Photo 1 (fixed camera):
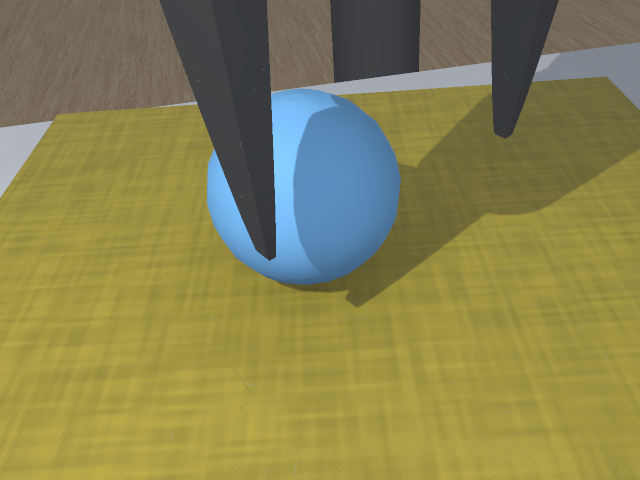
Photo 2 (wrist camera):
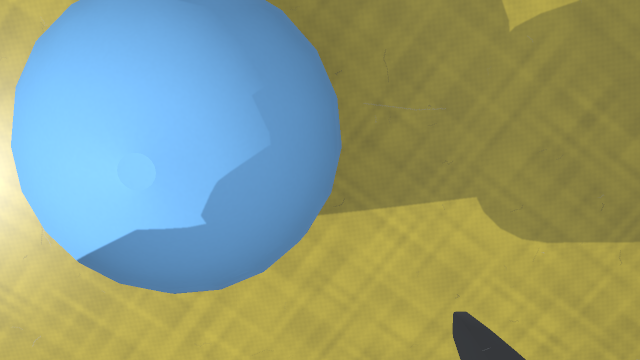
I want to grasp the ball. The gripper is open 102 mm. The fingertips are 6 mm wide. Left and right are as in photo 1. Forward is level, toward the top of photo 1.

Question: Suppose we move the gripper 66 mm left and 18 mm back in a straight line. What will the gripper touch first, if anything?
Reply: The ball
